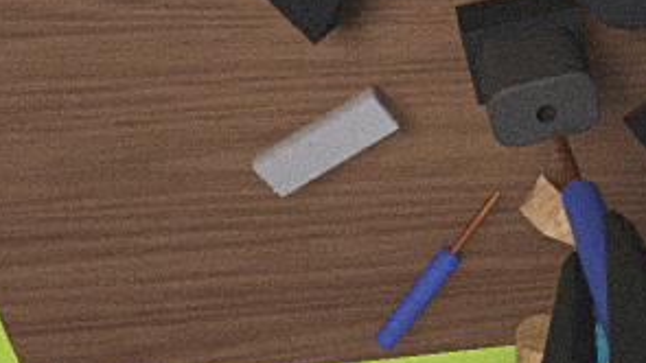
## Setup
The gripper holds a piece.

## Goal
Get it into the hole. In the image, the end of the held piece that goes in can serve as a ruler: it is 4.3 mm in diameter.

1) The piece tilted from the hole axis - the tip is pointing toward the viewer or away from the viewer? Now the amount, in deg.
3.6° away
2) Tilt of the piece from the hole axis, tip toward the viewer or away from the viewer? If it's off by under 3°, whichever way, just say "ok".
away
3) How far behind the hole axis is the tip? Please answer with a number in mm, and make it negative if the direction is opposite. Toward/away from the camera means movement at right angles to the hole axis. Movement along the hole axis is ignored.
2
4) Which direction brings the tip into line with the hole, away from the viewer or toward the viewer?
toward
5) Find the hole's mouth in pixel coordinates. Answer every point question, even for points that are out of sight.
(546, 114)
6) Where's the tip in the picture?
(557, 132)
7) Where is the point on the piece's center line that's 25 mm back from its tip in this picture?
(571, 171)
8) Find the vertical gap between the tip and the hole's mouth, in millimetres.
9
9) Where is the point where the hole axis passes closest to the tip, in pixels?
(550, 128)
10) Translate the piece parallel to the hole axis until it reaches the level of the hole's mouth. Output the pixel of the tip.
(552, 118)
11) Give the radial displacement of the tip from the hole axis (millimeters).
3
